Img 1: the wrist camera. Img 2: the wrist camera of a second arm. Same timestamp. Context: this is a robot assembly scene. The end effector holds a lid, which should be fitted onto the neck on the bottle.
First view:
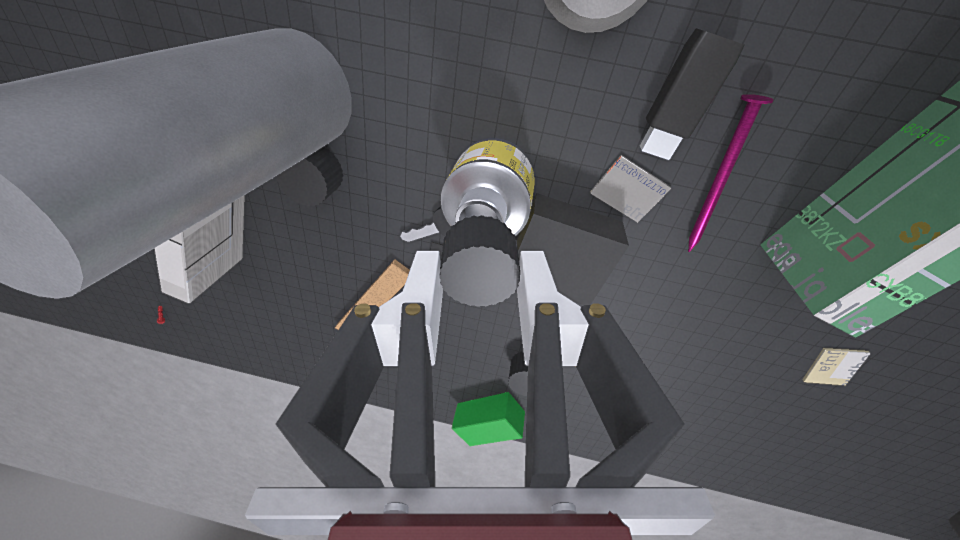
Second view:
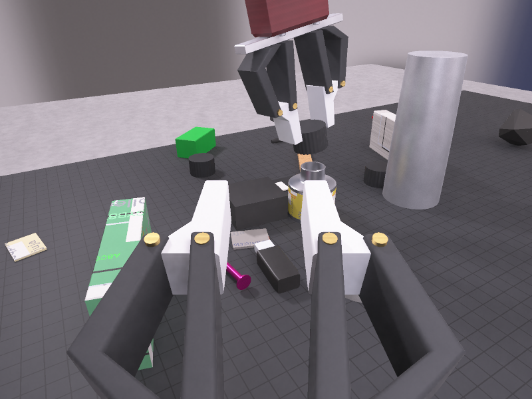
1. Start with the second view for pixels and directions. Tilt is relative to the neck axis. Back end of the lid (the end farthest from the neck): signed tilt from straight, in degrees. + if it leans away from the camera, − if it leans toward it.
-4°

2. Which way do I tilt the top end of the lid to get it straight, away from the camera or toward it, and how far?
Away from the camera, 4 degrees

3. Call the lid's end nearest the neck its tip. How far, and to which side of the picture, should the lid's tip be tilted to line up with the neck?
10° to the left

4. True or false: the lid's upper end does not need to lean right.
false

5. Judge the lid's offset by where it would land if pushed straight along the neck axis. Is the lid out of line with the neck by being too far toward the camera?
Yes

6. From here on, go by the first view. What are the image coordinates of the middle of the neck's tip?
[478, 222]

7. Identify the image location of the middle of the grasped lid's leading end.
[480, 246]

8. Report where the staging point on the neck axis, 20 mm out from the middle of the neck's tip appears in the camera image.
[470, 246]

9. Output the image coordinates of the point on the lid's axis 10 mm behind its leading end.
[480, 262]

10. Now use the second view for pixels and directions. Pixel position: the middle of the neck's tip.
[313, 166]

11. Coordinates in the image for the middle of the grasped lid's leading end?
[310, 147]

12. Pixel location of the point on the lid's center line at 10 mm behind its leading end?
[309, 136]

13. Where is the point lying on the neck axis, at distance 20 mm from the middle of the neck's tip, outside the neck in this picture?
[314, 145]

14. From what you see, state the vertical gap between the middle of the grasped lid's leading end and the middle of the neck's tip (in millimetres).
19

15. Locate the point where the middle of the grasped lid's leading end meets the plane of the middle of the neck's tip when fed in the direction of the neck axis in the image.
[309, 167]

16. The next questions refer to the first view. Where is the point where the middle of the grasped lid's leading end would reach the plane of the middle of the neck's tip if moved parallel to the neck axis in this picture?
[487, 223]

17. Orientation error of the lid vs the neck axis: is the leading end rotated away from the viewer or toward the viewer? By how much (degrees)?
1° toward
